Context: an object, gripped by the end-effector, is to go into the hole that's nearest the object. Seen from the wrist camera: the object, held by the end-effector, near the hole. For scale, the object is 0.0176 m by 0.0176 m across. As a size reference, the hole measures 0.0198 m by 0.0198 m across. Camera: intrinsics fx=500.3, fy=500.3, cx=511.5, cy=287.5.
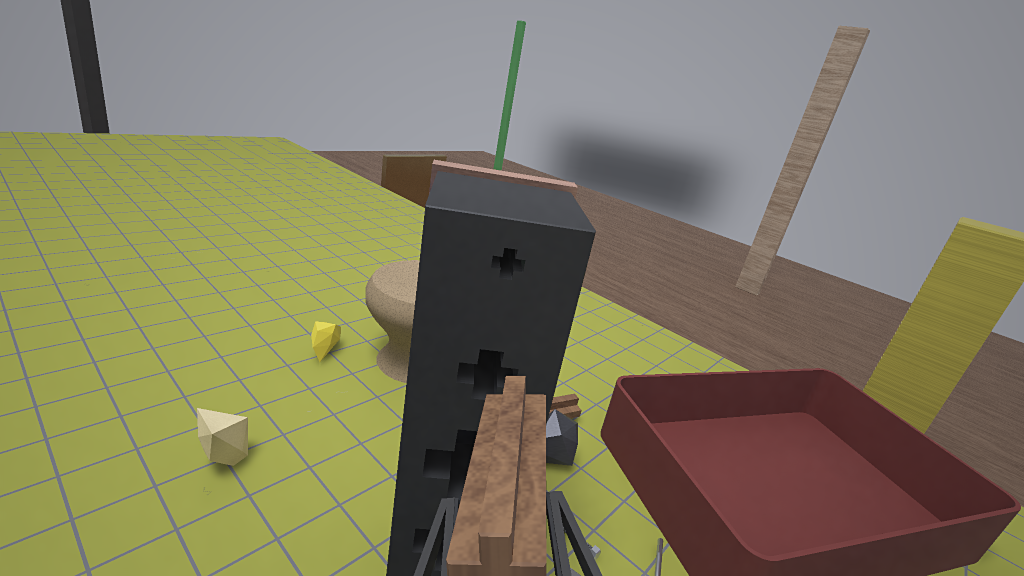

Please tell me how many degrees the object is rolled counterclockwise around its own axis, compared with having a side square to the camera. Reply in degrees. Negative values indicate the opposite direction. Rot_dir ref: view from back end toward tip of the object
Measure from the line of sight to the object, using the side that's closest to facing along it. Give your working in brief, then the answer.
Across its tip, its midline runs from (488, 402) to (544, 402)
Square to the camera, that would run from (488, 399) to (544, 406)
So it's rolled about 7° counterclockwise
Answer: 7
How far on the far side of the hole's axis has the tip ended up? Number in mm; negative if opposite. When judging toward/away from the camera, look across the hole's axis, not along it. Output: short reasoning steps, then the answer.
Tip at (516, 402), hole at (487, 375)
Gap along the axis ≈ 18.3 mm
Pushed straight in, it lands at (512, 367)
Its miss has a component of 6.2 px towards the camera
Scale that way ≈ 2.51 px/mm
Offset = 6.2 / 2.51 = 2.5 mm
Answer: -2.5
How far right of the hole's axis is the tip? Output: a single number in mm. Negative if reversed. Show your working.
Tip at (516, 402), hole at (487, 375)
Gap along the axis ≈ 18.3 mm
Pushed straight in, it lands at (512, 367)
Its miss has a component of 25.9 px right
Scale that way ≈ 3.01 px/mm
Offset = 25.9 / 3.01 = 8.6 mm
Answer: 8.6
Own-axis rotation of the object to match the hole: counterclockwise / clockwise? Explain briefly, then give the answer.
Across its tip, its midline runs from (488, 402) to (544, 402)
Matched to the hole, that would run from (489, 397) to (543, 407)
So it's rolled about 12° counterclockwise
Answer: clockwise
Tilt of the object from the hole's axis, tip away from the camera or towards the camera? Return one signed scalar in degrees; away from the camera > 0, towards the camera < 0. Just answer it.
11
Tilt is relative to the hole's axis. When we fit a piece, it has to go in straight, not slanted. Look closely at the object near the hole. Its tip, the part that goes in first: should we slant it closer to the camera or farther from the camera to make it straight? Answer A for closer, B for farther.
A
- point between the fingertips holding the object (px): (502, 501)
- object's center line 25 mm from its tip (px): (510, 450)
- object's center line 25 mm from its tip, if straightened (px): (522, 464)
